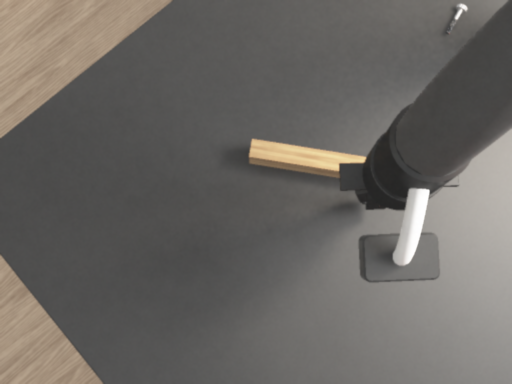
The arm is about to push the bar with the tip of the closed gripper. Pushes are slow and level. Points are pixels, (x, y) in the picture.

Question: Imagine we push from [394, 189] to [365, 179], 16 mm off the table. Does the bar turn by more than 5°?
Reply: No
